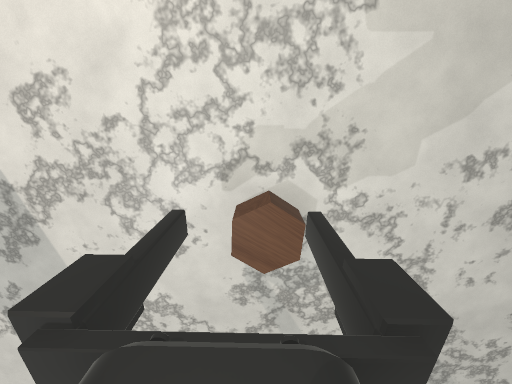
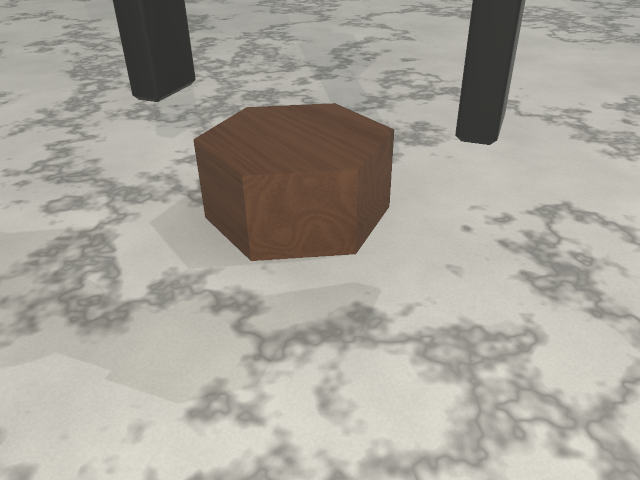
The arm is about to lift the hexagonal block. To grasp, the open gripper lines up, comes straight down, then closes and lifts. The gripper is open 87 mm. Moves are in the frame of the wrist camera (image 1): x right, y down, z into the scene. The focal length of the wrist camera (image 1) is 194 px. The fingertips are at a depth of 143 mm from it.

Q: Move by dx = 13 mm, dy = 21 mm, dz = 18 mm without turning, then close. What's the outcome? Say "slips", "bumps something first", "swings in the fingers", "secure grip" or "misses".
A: misses

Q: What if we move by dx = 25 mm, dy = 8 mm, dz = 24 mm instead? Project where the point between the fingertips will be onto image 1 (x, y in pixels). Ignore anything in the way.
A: (276, 227)

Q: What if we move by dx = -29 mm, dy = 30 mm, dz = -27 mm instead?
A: (195, 280)
